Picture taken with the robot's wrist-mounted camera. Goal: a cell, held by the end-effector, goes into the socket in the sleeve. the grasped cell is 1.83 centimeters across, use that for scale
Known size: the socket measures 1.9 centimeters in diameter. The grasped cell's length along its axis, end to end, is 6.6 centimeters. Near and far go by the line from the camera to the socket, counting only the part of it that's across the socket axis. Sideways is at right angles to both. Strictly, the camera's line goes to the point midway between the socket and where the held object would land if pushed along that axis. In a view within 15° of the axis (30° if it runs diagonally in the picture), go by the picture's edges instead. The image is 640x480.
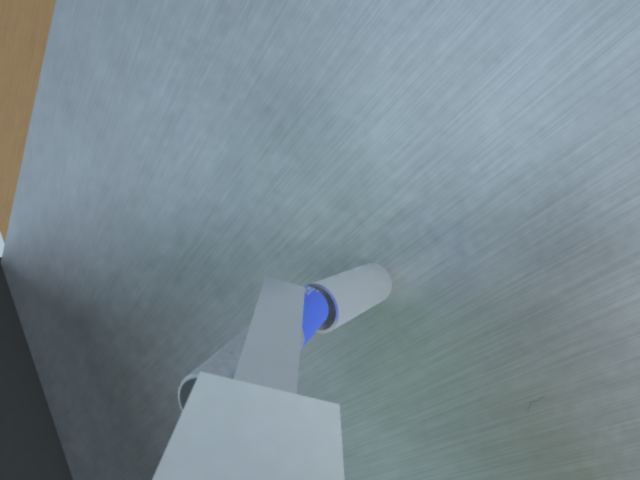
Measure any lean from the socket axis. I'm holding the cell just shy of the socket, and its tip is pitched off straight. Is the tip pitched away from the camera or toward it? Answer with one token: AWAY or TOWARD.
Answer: AWAY
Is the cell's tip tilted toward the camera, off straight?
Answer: No.
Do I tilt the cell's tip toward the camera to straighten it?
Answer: Yes.
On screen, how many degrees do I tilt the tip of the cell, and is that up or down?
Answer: 12°, down
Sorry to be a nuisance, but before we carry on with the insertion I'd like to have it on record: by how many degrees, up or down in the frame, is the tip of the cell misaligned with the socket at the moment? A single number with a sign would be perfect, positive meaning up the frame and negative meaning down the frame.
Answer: +12°
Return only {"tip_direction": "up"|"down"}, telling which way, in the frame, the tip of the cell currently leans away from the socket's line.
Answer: {"tip_direction": "up"}
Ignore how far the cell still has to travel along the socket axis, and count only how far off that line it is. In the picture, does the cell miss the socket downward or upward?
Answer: It misses upward in the picture.
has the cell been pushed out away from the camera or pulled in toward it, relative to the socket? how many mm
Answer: pushed out away from the camera, 2 mm
